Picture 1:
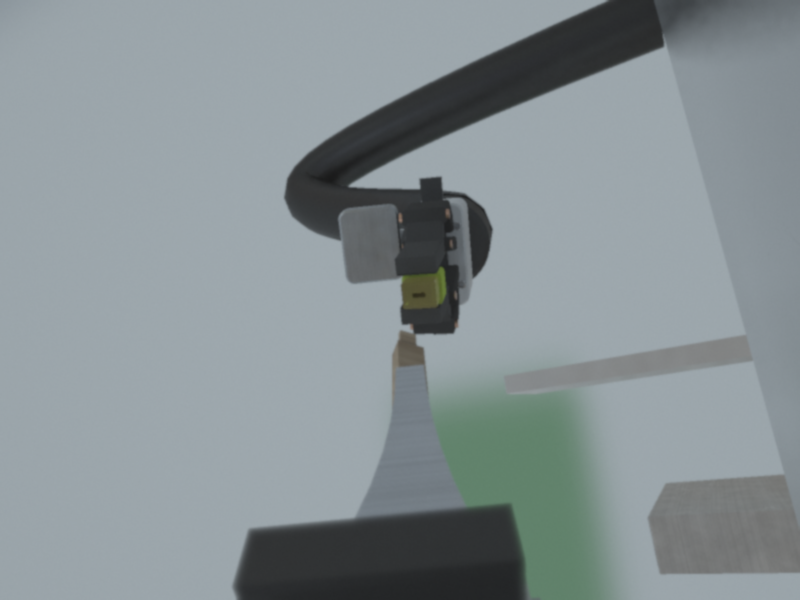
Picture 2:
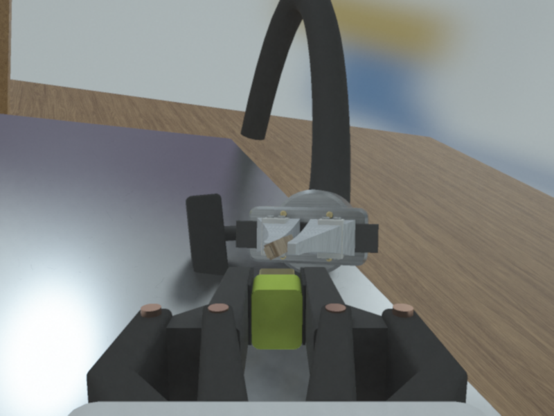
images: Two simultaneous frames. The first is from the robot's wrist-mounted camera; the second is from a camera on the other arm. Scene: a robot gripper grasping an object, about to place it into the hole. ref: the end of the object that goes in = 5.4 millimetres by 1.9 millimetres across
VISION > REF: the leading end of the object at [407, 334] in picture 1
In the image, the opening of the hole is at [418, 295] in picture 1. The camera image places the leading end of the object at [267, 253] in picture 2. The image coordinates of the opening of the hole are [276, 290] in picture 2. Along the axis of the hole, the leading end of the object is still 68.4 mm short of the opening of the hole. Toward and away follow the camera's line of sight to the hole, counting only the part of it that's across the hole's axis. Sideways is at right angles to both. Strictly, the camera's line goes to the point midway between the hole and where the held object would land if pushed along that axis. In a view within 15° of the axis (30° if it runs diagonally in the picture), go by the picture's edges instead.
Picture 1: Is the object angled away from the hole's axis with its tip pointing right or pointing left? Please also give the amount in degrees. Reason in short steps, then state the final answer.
Tip at [407, 334]
10 mm back along its center line: [408, 351]
If it were straight, that would be at [401, 345]
The difference has a component of 8.5 px right
At about 3.47 px/mm, that's 8.5 / 3.47 = 2.4 mm
Its rear end leans asin(2.4 / 10) = 14° that way, so its tip points left
Final answer: 14° left

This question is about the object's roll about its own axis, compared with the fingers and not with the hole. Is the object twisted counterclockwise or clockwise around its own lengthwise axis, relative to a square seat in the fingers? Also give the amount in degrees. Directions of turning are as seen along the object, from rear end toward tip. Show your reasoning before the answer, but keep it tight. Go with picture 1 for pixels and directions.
Across its tip, its midline runs from [398, 332] to [415, 336]
Square in the fingers, that would run from [398, 335] to [415, 333]
So it's rolled about 26° clockwise
Final answer: 26° clockwise

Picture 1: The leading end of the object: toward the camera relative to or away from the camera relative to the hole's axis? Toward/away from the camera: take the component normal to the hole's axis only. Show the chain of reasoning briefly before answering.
Tip at [407, 334], hole at [418, 295]
Gap along the axis ≈ 68.4 mm
Pushed straight in, it lands at [433, 283]
Its miss has a component of 17.1 px toward the camera
Scale that way ≈ 2.29 px/mm
Offset = 17.1 / 2.29 = 7.5 mm
Final answer: toward

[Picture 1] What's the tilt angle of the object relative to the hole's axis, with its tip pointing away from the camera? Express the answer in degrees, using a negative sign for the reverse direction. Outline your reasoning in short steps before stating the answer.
Tip at [407, 334]
10 mm back along its center line: [408, 351]
If it were straight, that would be at [401, 345]
The difference has a component of 2.9 px away from the camera
At about 3.23 px/mm, that's 2.9 / 3.23 = 0.9 mm
Its rear end leans asin(0.9 / 10) = 5° that way, so its tip points toward the camera
Final answer: -5

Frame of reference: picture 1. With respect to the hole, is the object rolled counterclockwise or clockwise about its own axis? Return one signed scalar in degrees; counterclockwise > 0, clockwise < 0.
-26
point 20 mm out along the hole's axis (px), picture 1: [411, 308]
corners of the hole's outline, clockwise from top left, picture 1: [412, 293], [425, 292], [425, 297], [412, 298]
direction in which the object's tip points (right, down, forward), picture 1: [-0.01, -0.43, 0.90]
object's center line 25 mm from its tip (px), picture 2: [277, 247]
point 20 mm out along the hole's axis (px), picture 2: [276, 271]
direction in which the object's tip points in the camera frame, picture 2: [-0.21, 0.01, -0.98]
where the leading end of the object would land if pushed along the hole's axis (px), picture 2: [262, 308]

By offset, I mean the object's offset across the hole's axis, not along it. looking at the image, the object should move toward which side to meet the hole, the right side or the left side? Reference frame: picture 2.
the right side

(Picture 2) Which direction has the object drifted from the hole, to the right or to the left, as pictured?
It has drifted to the left.

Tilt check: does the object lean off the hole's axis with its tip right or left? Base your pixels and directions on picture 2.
left

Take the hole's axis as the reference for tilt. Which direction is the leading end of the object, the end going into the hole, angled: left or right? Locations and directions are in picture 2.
left

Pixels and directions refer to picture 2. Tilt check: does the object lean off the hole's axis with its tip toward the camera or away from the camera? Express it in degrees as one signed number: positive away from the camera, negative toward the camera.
-9
